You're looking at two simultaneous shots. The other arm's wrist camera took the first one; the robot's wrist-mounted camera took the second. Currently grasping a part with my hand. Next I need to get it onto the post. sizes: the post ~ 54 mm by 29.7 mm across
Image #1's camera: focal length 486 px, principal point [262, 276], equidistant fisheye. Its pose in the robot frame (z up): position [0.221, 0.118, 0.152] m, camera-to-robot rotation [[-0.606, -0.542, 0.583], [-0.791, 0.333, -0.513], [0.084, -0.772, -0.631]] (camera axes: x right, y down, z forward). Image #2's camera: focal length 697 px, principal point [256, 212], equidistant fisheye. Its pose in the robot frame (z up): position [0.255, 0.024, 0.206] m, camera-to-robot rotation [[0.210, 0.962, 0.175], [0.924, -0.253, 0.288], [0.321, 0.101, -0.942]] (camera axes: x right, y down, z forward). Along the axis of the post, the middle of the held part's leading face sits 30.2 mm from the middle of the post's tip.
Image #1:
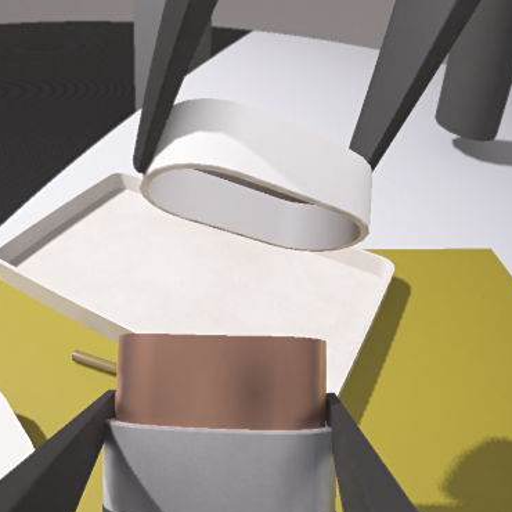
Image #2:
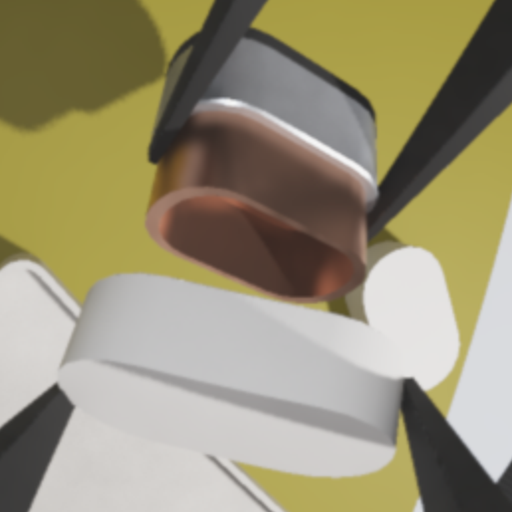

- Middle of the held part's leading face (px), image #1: [257, 215]
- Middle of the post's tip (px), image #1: [221, 341]
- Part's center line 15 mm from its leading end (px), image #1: [264, 162]
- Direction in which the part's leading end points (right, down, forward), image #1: [-0.13, 0.96, -0.25]
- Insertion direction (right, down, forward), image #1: [-0.02, 0.97, -0.23]
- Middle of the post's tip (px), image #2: [258, 252]
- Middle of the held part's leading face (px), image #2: [242, 343]
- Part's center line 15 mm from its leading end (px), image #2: [224, 417]
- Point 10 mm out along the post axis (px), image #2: [254, 290]
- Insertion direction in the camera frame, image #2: [0.09, -0.80, 0.59]
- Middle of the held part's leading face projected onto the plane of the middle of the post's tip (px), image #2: [257, 212]
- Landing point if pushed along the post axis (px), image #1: [254, 336]
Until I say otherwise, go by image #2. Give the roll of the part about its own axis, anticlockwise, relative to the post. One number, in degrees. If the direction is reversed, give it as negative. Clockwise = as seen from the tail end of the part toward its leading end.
31
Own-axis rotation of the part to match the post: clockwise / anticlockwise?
Clockwise
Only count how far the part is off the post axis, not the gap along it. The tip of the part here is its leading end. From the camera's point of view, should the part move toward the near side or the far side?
Toward the far side.
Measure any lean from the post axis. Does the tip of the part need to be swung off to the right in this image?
No.
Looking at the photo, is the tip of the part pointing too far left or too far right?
It's pointing too far right.
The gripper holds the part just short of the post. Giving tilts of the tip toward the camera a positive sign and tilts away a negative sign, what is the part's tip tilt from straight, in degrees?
-2°
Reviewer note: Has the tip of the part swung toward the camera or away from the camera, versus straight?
The tip has swung 2° away from the camera.
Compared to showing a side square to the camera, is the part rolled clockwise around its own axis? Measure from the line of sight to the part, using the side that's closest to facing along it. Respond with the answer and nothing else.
No
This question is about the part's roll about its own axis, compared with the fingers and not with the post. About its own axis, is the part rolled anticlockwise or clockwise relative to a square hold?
Clockwise
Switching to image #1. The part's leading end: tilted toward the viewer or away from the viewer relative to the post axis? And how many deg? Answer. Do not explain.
Toward, 1 deg
